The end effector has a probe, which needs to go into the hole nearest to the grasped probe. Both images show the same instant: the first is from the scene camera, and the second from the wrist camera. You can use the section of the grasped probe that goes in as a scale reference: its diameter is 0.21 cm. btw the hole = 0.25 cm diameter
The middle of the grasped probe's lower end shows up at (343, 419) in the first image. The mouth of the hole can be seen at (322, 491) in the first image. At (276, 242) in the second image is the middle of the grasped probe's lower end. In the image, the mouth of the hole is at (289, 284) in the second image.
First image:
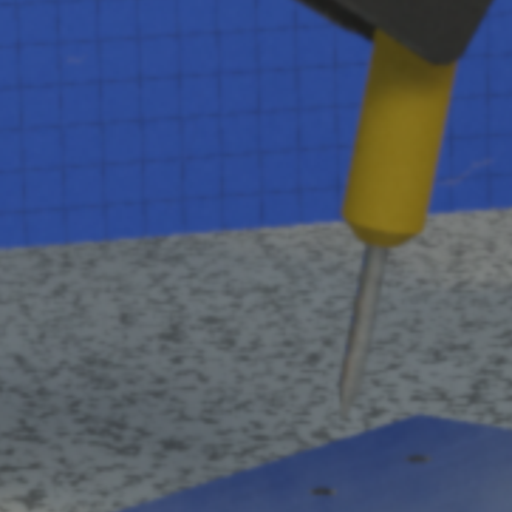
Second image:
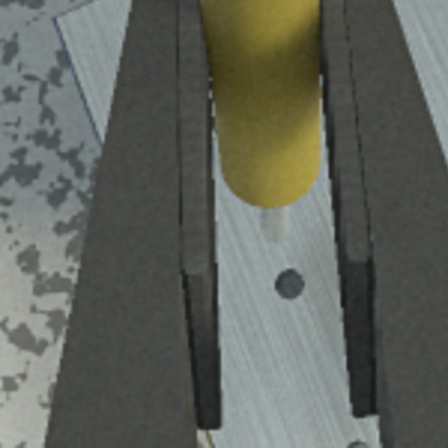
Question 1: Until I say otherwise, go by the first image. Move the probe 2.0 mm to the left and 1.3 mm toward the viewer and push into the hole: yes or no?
No. Swing the probe's rear end 12° to the left and 2° away from the viewer, pivoting on its tip. Then make that move, and push it straight in.
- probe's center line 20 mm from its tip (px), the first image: (385, 205)
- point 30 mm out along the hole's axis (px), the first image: (314, 162)
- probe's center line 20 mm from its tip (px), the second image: (270, 152)
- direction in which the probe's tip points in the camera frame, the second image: [-0.01, 0.55, 0.83]
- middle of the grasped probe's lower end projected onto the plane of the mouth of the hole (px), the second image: (288, 255)
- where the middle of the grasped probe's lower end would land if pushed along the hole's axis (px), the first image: (345, 488)
